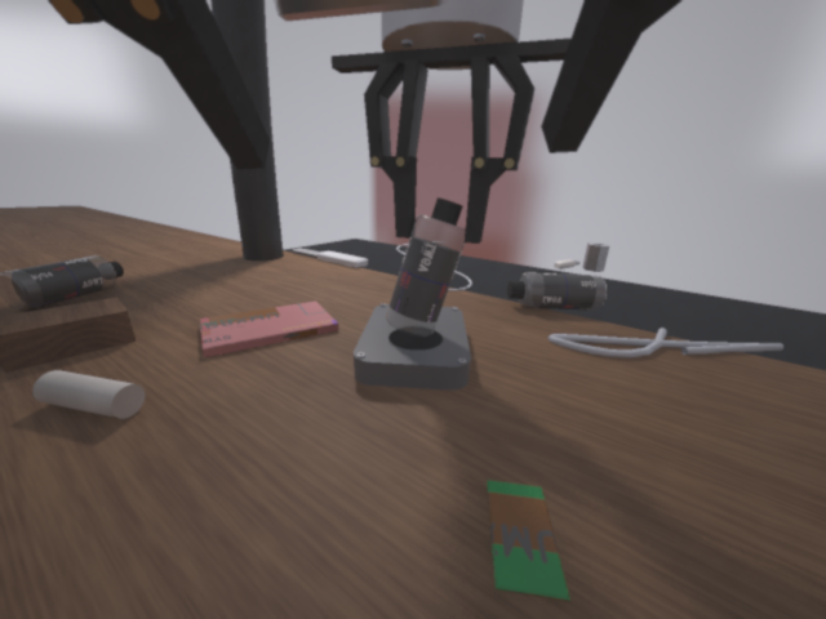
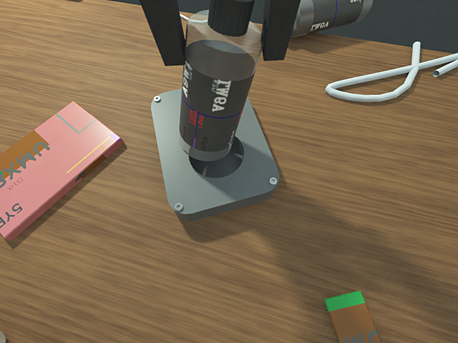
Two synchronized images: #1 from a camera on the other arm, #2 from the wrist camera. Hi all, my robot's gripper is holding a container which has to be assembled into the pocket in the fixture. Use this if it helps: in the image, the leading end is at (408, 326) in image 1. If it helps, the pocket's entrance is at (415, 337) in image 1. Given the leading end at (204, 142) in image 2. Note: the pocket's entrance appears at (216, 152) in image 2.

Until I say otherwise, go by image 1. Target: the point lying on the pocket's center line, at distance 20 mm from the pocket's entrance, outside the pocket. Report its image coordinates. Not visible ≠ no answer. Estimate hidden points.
(416, 307)
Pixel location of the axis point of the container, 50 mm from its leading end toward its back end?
(433, 252)
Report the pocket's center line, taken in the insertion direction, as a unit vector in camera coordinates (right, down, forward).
[-0.03, 0.93, 0.35]
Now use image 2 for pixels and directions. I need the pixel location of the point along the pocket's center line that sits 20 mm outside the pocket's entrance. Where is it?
(213, 134)
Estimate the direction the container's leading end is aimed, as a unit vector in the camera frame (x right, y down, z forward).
[-0.21, 0.59, 0.78]
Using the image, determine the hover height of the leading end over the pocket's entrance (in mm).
4.3 mm
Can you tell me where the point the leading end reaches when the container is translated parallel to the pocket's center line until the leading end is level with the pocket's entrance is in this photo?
(205, 146)
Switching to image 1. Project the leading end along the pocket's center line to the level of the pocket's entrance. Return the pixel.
(408, 332)
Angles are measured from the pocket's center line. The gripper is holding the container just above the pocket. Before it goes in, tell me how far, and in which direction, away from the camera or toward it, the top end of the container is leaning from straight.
6 degrees, away from the camera
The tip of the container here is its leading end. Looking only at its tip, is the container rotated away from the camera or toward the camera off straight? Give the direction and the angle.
Toward the camera, 6°
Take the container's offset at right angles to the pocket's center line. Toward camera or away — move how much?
6.8 mm toward the camera.
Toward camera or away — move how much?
6.8 mm toward the camera.
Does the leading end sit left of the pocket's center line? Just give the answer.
Yes
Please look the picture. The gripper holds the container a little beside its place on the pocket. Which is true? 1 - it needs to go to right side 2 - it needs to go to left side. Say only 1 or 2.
1
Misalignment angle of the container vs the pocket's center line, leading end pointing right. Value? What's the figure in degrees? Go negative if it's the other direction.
-16
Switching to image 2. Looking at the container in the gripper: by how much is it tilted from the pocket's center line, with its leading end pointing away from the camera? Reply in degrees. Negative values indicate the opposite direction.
-8
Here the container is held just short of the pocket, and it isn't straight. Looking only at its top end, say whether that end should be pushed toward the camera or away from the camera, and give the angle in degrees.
Toward the camera, 8°
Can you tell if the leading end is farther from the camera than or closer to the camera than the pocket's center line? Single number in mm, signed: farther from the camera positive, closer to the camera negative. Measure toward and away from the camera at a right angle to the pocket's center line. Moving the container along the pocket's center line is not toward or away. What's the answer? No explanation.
6.0
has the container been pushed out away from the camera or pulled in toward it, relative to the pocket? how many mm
pushed out away from the camera, 6.0 mm
